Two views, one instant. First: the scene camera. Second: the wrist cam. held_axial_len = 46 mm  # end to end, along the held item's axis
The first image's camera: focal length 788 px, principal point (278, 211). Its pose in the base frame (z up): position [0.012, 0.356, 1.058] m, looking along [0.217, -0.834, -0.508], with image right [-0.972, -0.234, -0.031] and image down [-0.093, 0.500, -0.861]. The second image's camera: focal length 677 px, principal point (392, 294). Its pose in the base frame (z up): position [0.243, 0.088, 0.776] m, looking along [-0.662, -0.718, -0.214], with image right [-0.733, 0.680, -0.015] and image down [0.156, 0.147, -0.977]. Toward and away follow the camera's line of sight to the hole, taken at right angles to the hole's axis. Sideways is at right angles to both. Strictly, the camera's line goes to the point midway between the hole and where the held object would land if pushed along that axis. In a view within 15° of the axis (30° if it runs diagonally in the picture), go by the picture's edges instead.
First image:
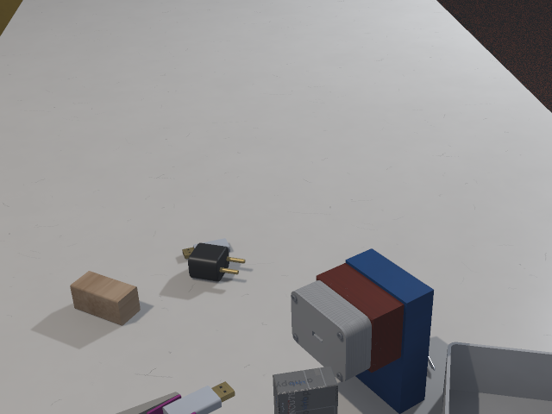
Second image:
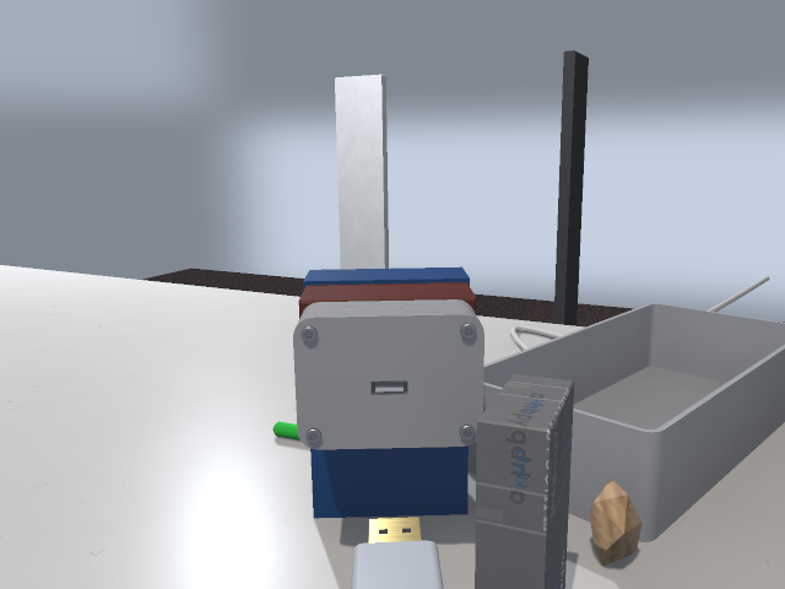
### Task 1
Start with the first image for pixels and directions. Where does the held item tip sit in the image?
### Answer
(230, 388)
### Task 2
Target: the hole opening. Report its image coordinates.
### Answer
(317, 337)
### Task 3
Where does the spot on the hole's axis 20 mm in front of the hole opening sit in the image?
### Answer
(294, 348)
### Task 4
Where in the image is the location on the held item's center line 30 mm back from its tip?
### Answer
(191, 407)
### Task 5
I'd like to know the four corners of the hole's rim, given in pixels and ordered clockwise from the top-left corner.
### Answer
(312, 330), (322, 339), (322, 344), (312, 335)
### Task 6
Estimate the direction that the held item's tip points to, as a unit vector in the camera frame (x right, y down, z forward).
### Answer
[0.82, -0.31, 0.48]
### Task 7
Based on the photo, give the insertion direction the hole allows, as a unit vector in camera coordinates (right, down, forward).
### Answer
[0.82, -0.31, 0.48]
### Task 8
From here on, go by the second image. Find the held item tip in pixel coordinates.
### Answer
(394, 526)
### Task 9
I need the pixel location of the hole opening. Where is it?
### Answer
(389, 388)
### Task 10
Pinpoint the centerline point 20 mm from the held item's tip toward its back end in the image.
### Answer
(396, 579)
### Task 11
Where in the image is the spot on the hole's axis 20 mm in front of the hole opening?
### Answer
(390, 410)
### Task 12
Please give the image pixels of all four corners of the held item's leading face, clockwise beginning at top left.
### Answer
(368, 518), (419, 516), (420, 533), (369, 535)
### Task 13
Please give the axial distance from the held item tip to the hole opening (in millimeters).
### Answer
73.0 mm
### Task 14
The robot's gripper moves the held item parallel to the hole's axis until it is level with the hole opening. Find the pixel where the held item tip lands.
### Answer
(389, 408)
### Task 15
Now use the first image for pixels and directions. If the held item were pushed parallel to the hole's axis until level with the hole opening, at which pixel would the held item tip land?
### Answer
(317, 345)
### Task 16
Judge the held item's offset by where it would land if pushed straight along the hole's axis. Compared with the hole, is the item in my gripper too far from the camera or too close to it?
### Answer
It's too far from the camera.
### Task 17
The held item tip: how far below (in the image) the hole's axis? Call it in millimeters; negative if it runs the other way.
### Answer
+5.1
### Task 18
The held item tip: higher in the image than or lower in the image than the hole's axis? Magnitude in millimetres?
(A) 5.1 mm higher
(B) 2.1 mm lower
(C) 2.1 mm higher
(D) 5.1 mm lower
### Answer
D
